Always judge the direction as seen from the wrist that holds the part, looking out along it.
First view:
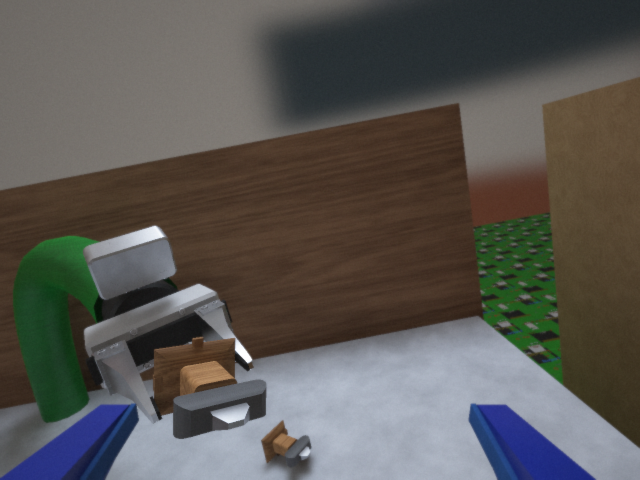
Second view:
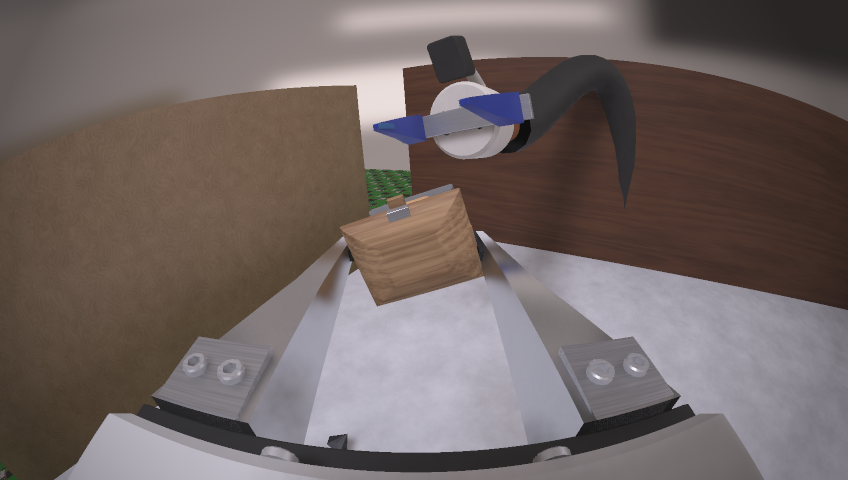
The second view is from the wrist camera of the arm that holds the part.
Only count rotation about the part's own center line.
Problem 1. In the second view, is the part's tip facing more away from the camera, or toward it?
Away
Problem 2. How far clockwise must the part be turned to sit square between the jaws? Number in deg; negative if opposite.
19
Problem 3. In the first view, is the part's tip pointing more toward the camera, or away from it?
Toward
